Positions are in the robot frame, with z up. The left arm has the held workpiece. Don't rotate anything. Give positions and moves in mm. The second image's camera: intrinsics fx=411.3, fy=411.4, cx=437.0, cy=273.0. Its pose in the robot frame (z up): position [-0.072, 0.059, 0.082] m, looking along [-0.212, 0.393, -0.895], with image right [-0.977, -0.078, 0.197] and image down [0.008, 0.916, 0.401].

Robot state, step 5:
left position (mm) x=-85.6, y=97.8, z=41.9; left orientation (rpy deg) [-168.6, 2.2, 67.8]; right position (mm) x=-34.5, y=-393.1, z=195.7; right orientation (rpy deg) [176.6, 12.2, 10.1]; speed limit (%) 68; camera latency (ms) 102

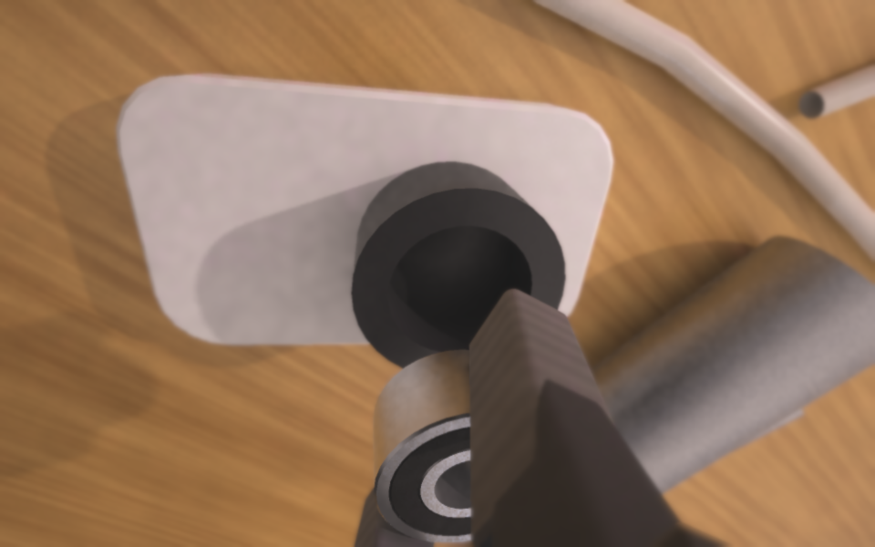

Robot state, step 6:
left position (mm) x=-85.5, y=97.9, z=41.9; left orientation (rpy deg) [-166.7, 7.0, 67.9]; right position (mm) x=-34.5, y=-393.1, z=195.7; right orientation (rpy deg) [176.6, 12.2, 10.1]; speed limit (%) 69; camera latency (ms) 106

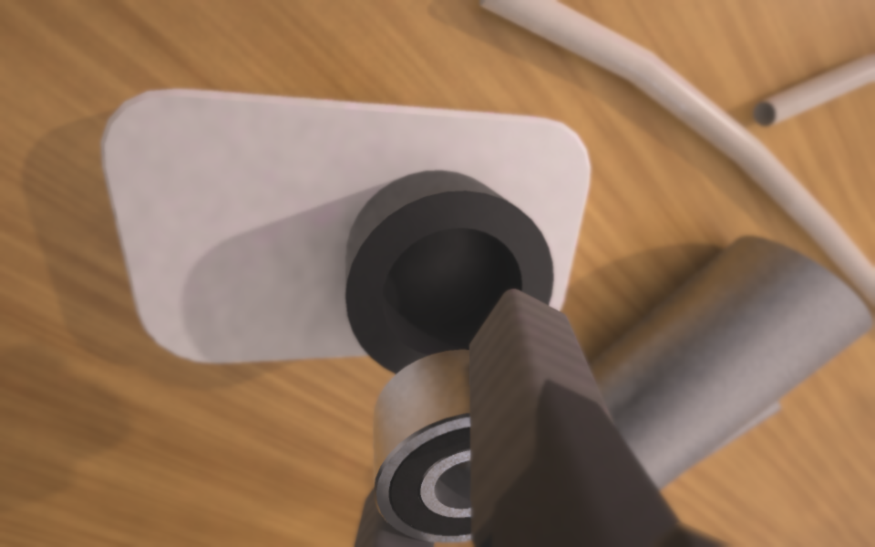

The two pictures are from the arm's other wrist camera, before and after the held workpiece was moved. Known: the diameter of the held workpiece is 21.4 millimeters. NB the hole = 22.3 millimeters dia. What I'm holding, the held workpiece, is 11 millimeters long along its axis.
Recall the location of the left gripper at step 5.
x=-85.6, y=97.8, z=41.9

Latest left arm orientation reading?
[-166.7, 7.0, 67.9]

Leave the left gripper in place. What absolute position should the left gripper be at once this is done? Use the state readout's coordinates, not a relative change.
x=-85.5, y=97.9, z=41.9
